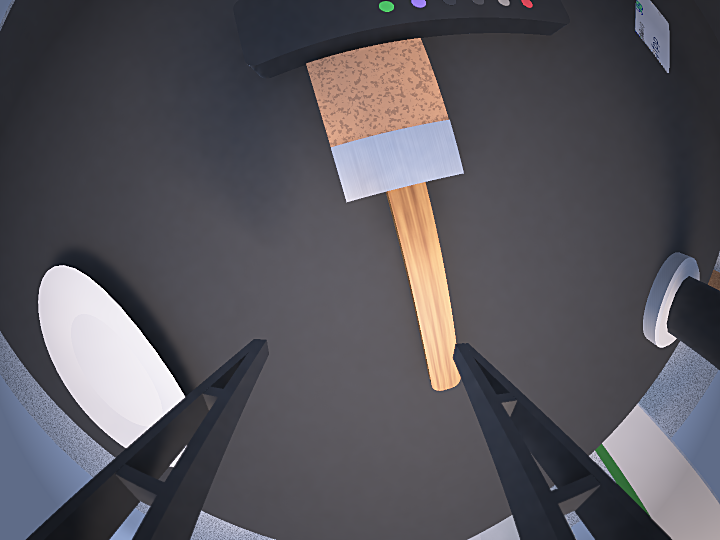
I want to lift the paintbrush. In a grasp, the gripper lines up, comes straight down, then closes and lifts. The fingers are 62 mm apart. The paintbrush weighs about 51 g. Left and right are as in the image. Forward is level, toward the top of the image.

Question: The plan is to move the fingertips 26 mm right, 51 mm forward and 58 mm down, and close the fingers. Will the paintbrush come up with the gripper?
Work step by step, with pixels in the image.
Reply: Open fingertips: [351, 184] and [477, 190]
Their height above the table: 6 mm
Way in: a finger hits the paintbrush at [351, 177].
Answer: No
